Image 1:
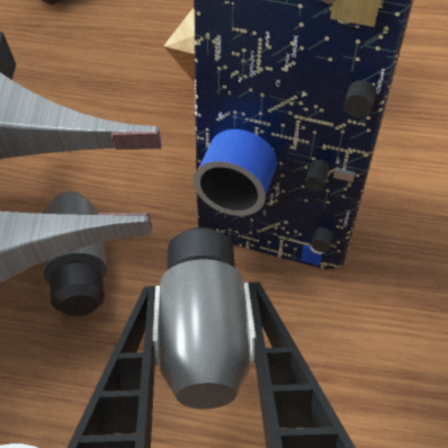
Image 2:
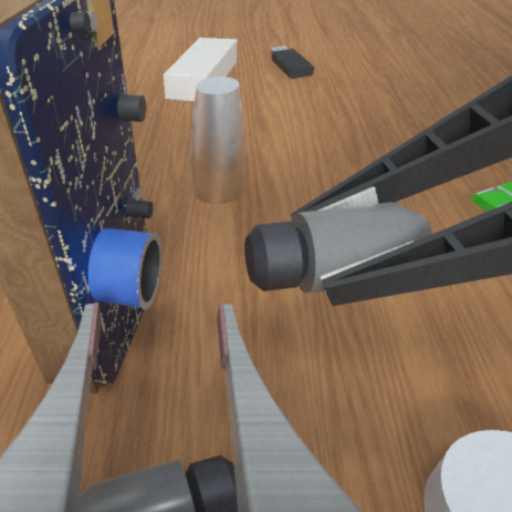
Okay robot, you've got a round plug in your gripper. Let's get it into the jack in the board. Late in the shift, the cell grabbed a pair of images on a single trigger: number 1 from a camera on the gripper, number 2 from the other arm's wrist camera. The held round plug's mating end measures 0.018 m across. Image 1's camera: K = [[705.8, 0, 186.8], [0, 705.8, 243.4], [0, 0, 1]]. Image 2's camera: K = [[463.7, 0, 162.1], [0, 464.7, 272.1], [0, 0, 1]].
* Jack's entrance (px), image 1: (228, 189)
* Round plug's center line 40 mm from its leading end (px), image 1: (205, 373)
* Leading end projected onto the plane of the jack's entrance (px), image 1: (231, 170)
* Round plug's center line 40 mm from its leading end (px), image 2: (396, 242)
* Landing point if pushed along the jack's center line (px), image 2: (148, 247)
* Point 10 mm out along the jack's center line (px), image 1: (218, 212)

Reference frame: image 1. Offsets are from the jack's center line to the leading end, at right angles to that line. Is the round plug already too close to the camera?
Yes
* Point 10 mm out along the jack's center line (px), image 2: (183, 275)
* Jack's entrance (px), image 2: (150, 271)
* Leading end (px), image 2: (249, 259)
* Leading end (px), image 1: (200, 241)
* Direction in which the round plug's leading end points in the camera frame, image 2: [-0.99, 0.12, -0.01]

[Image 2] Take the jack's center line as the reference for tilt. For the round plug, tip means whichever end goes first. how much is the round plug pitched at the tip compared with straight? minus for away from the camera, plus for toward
+16°

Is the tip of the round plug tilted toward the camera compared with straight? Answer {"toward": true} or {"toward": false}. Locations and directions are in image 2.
{"toward": true}
